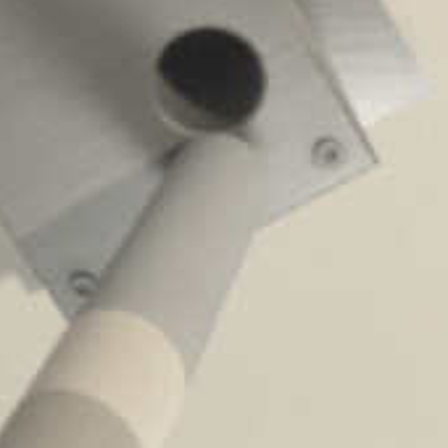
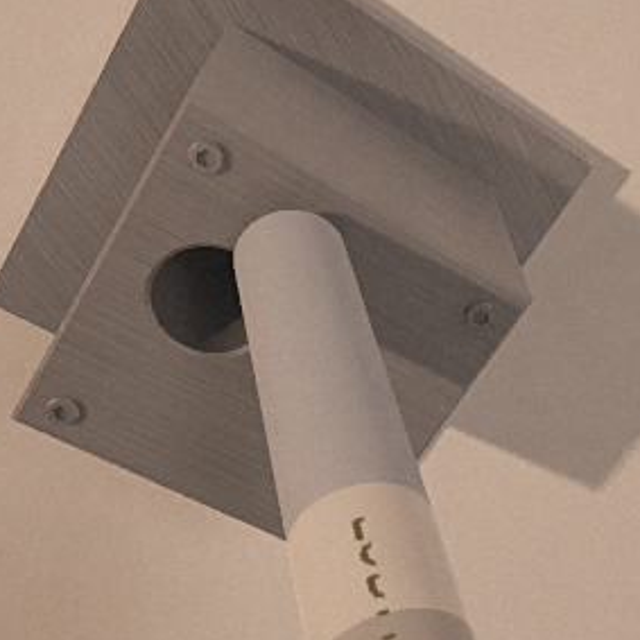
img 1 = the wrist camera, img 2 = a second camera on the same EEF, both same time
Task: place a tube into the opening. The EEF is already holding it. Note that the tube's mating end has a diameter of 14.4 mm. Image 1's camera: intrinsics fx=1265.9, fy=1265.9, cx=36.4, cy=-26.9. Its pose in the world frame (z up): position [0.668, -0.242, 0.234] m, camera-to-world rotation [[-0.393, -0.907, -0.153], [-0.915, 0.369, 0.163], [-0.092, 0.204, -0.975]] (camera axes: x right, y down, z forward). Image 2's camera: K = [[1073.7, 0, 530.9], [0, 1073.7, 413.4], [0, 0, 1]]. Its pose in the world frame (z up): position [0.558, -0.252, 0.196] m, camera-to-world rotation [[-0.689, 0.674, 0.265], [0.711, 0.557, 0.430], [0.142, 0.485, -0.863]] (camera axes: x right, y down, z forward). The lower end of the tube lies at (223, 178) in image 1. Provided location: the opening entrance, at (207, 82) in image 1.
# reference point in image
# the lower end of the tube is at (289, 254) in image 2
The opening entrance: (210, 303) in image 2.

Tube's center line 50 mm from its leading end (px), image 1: (122, 365)
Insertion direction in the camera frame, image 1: [0.09, -0.20, 0.97]
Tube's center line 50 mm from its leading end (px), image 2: (360, 528)
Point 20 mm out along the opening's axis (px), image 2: (190, 369)
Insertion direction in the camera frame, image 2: [-0.14, -0.48, 0.86]
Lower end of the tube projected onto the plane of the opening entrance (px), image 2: (290, 246)
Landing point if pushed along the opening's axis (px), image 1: (222, 171)

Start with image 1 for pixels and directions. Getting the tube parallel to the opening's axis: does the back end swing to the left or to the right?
Right

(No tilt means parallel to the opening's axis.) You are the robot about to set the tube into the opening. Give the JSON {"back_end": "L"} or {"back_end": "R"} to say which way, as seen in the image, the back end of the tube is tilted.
{"back_end": "L"}

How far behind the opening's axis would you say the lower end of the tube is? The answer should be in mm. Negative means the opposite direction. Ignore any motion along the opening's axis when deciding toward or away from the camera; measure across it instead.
13.7

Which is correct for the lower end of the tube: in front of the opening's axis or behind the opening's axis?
Behind

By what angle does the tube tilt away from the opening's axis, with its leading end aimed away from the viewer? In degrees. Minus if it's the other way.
-1

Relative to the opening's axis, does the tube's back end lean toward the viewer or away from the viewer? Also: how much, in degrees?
Away, 1°
